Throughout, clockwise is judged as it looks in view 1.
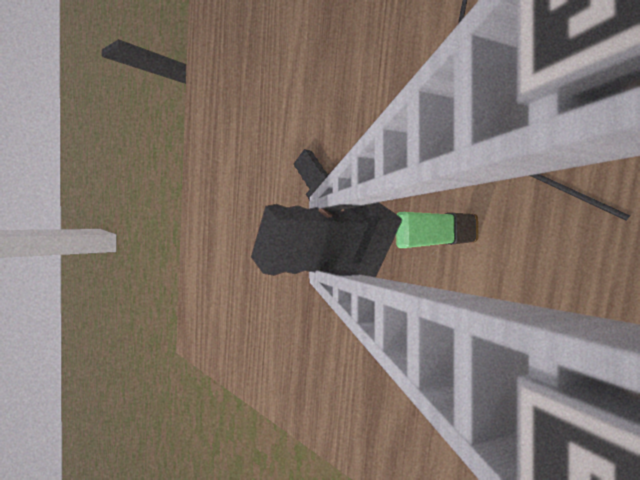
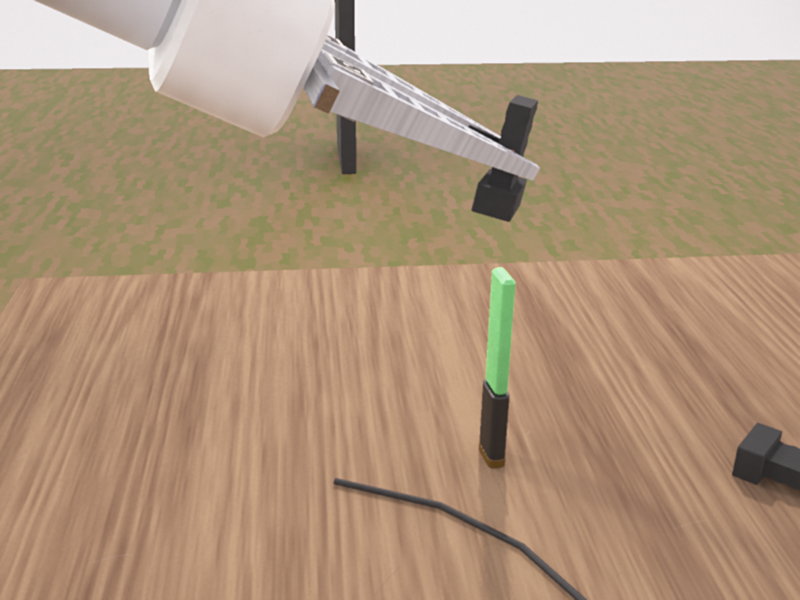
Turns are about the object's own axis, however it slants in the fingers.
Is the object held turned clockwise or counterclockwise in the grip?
clockwise

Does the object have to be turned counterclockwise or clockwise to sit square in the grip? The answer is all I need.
counterclockwise
